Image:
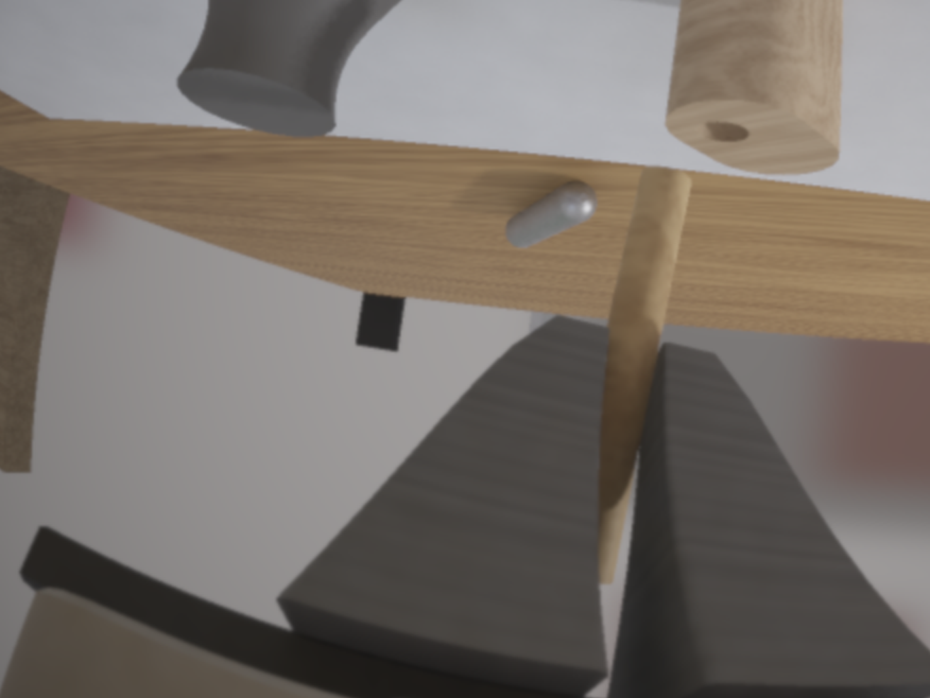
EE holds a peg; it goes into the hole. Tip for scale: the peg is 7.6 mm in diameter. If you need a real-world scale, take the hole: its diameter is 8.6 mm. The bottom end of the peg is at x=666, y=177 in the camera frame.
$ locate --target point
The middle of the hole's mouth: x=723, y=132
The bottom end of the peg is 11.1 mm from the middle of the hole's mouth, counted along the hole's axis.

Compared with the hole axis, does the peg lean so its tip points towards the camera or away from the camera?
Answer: away
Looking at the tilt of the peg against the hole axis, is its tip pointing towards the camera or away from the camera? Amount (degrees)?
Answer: 7.5° away
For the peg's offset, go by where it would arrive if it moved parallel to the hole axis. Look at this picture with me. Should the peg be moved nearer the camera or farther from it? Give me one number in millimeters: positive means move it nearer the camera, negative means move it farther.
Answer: -6.9 mm
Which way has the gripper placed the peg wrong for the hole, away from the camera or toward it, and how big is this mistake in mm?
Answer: Toward the camera, 6.9 mm.
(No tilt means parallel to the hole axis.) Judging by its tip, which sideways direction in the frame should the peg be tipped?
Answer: Left
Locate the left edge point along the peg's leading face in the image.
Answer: x=641, y=173
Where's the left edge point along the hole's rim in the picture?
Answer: x=696, y=129
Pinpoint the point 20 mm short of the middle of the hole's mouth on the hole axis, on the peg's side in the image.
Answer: x=711, y=252
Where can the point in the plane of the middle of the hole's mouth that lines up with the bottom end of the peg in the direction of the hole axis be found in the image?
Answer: x=674, y=109
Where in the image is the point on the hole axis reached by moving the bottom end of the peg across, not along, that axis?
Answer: x=717, y=196
